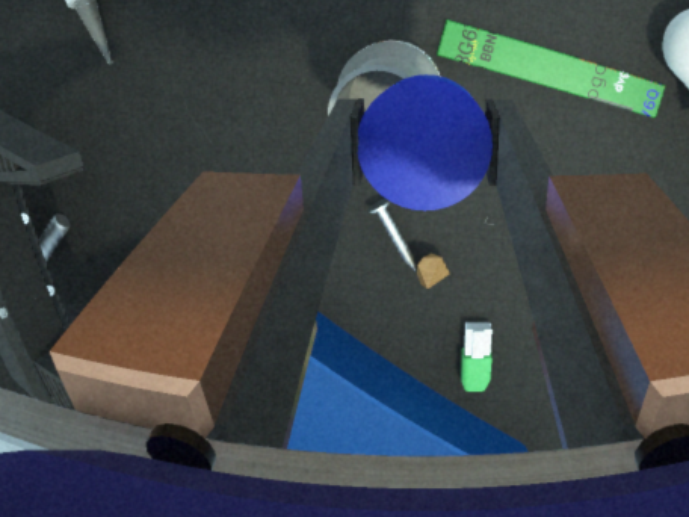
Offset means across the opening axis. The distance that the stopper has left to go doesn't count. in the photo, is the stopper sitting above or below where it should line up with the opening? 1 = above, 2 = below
1
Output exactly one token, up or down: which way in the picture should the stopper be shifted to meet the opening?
down
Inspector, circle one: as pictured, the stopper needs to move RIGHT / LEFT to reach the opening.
Left
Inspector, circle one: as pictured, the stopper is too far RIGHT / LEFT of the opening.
Right
